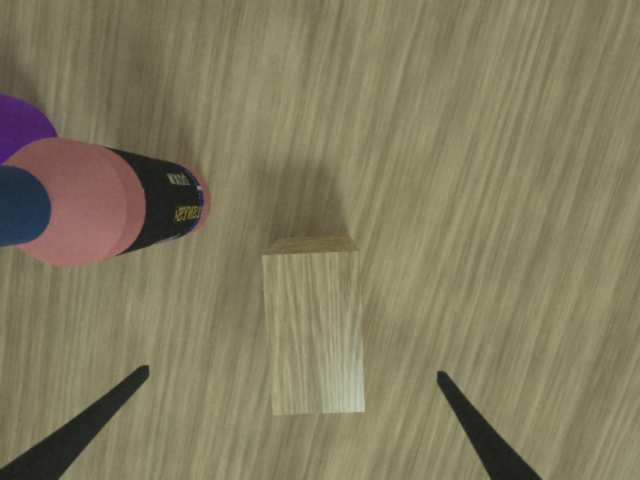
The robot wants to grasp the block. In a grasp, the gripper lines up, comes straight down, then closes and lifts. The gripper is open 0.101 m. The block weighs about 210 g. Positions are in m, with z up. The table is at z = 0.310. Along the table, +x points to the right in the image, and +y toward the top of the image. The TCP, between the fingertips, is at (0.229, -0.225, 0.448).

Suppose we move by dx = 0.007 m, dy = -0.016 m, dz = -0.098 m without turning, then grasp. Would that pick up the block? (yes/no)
yes

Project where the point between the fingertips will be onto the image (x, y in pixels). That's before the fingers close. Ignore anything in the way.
(317, 315)
